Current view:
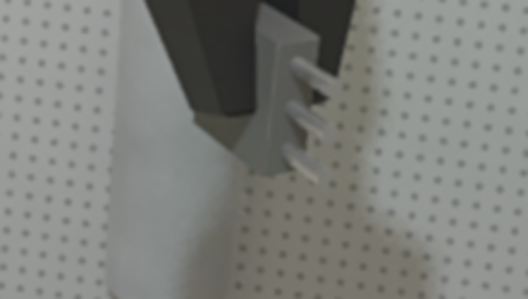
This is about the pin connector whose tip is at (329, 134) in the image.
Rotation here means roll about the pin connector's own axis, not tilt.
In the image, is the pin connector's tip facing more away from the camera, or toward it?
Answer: Toward

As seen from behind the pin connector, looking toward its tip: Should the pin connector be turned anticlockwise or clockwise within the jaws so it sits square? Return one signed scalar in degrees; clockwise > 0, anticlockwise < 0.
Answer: -1.5
